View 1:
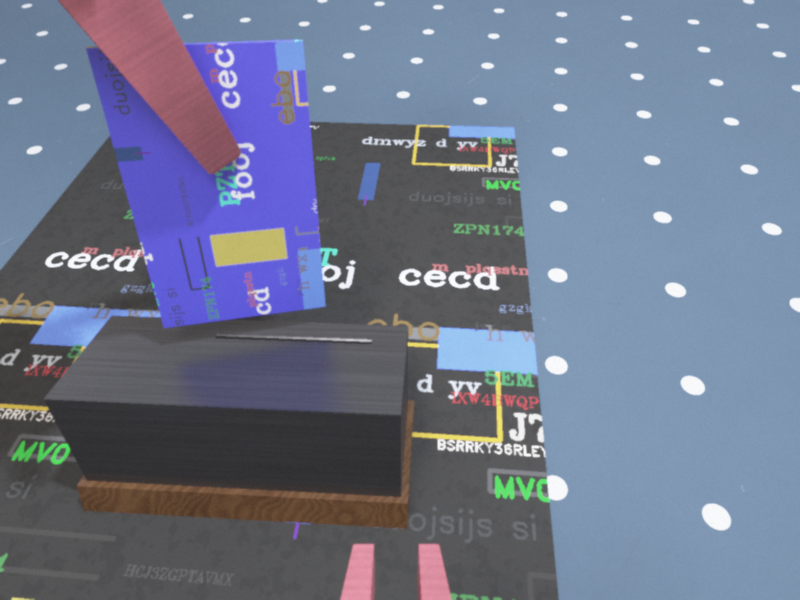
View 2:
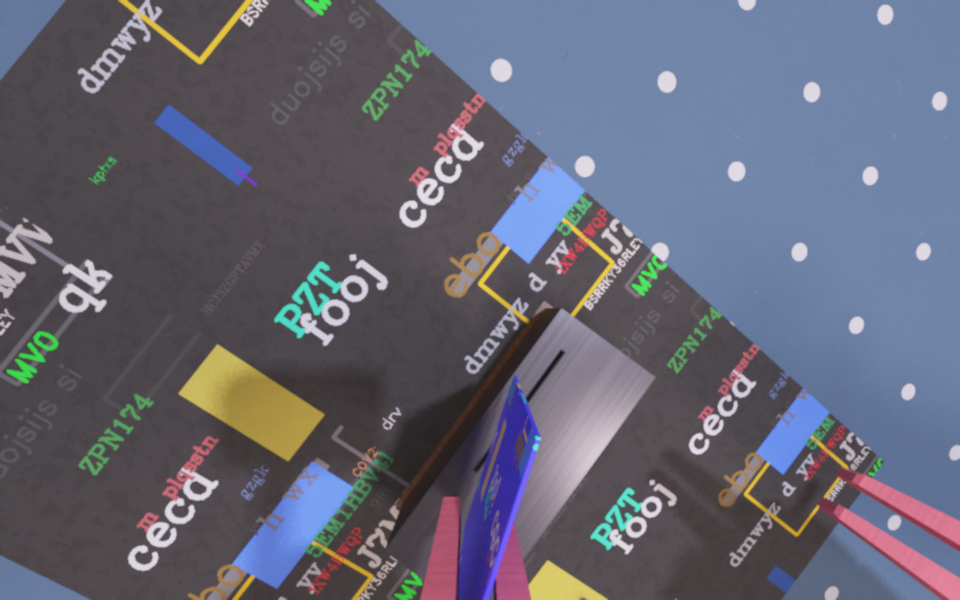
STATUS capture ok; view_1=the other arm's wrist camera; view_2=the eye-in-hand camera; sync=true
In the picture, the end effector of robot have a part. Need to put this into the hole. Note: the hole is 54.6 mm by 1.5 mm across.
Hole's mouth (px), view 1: (292, 339)
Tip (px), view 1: (247, 316)
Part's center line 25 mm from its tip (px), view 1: (235, 251)
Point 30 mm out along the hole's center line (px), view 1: (281, 265)
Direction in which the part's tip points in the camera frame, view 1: [0.00, 0.84, 0.54]
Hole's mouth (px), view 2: (519, 411)
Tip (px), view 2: (491, 449)
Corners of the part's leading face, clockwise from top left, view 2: (512, 378), (515, 379), (468, 520), (466, 519)
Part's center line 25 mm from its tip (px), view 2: (490, 472)
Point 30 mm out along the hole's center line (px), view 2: (528, 434)
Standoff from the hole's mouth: 8 mm
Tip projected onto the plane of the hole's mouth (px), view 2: (490, 442)
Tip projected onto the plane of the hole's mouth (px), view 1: (250, 334)

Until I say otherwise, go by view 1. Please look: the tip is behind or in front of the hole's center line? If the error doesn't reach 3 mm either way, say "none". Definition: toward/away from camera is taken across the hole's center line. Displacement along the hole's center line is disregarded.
Behind

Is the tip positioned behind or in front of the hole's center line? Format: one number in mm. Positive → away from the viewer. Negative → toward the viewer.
7

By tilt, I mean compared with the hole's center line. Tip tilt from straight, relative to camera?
3° toward the camera.

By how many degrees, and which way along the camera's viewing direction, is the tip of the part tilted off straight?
3° toward the camera

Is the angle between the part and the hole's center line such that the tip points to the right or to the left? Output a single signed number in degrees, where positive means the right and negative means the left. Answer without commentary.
-1

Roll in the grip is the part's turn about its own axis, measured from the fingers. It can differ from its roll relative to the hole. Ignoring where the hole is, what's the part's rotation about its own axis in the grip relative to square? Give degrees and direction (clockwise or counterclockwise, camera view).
18° clockwise

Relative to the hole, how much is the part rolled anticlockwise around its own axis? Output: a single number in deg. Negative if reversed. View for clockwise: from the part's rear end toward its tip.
18

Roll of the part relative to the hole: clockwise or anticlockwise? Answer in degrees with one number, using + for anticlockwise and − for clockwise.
18

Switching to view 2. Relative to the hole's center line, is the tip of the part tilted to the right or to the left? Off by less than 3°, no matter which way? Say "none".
none
